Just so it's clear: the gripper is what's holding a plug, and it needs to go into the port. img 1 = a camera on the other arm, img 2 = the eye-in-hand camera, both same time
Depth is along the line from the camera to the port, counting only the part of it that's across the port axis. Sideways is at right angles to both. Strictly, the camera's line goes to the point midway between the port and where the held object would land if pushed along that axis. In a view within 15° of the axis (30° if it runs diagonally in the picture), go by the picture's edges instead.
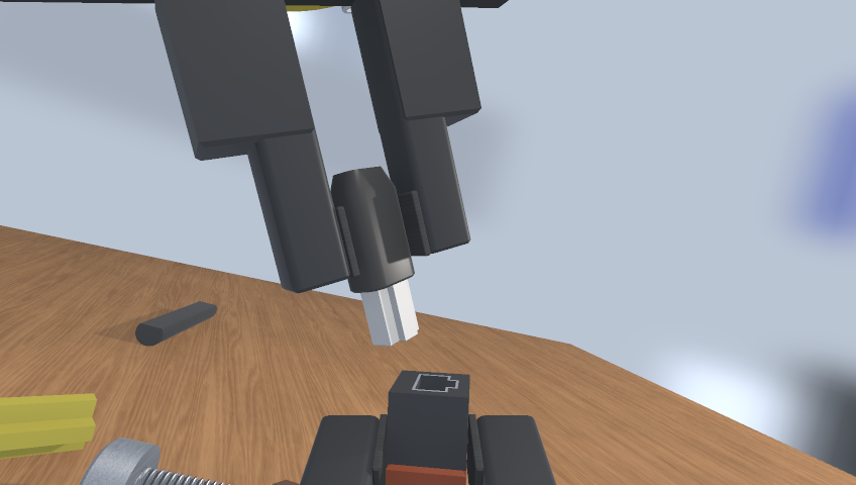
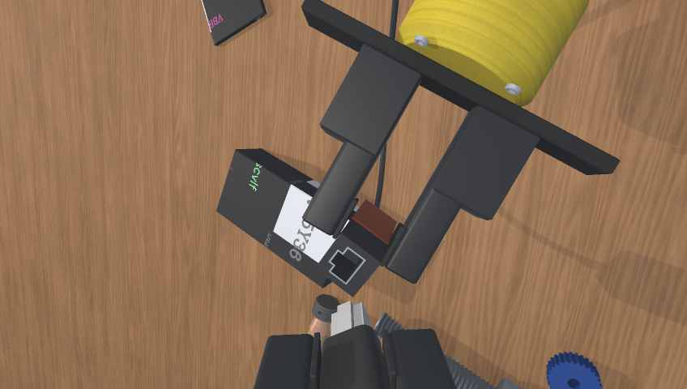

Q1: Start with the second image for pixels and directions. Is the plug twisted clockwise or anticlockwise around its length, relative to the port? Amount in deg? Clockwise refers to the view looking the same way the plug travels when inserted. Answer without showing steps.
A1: 32° clockwise
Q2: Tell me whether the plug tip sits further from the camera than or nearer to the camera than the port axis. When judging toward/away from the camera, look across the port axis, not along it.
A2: Further
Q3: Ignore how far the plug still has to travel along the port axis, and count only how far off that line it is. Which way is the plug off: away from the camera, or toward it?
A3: away
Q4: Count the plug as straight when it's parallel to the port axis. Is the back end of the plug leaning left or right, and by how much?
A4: Right, 15°
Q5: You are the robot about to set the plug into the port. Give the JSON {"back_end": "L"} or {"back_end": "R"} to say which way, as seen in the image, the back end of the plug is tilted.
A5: {"back_end": "R"}
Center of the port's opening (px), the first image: [432, 382]
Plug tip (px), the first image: [396, 337]
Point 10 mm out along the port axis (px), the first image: [433, 341]
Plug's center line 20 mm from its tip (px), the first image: [379, 265]
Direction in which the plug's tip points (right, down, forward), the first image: [0.22, 0.97, 0.10]
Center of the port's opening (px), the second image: [346, 265]
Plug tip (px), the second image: [350, 315]
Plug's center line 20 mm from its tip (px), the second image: [352, 356]
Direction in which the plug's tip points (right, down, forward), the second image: [-0.01, -0.30, 0.95]
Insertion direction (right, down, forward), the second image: [0.26, -0.27, 0.93]
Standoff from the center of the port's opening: 0.83 cm
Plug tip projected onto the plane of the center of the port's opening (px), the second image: [355, 302]
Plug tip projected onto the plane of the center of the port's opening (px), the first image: [395, 368]
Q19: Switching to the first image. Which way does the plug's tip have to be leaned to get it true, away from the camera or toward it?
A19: Toward
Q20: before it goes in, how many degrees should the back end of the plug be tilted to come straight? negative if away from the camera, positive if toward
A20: -6°
